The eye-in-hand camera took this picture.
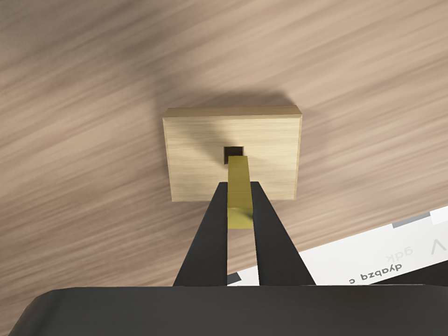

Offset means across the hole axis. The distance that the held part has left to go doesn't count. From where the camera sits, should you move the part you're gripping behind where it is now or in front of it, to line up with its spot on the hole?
In front

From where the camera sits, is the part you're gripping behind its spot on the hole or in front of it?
Behind

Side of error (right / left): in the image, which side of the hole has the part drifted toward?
Right
